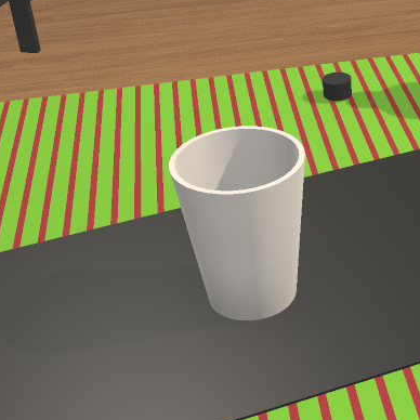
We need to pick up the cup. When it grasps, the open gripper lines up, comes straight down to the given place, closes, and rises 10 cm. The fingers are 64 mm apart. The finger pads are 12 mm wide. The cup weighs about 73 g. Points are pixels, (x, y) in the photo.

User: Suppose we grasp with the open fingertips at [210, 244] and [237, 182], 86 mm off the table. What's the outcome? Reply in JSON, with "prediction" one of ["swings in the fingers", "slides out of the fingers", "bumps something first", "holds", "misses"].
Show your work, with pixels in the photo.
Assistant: Way in: clear.
The fingers overlap it by 14 mm from their tips.
Width at the pads: 4 mm
Once gripped, the pads press on it head-on.
Weight: about 73 g
Center of mass: [245, 231], 38 mm horizontally from the middle of where it's gripped
The pads can hold that.
Answer: {"prediction": "holds"}
